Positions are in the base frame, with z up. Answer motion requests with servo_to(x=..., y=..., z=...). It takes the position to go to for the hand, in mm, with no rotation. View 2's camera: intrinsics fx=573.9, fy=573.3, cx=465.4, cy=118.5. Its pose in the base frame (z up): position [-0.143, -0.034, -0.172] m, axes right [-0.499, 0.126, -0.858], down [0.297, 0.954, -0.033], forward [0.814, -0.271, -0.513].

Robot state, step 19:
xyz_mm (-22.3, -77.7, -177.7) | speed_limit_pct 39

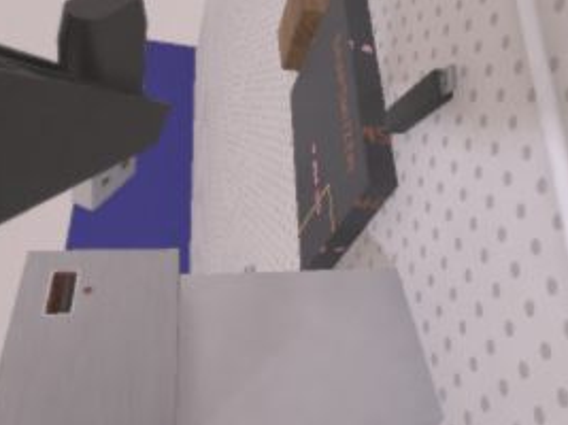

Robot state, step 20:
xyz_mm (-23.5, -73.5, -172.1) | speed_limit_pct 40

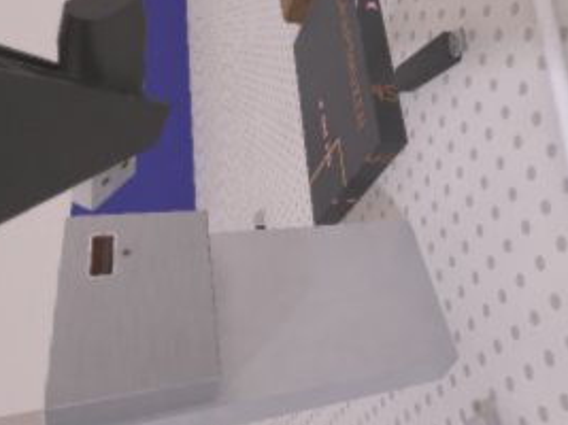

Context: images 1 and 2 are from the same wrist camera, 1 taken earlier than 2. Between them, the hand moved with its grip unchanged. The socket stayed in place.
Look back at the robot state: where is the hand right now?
(-23.5, -73.5, -172.1)
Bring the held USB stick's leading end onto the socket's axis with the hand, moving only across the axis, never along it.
servo_to(x=-16.1, y=-86.6, z=-171.4)
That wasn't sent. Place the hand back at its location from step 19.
servo_to(x=-22.3, y=-77.7, z=-177.7)
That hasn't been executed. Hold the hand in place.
servo_to(x=-23.5, y=-73.5, z=-172.1)
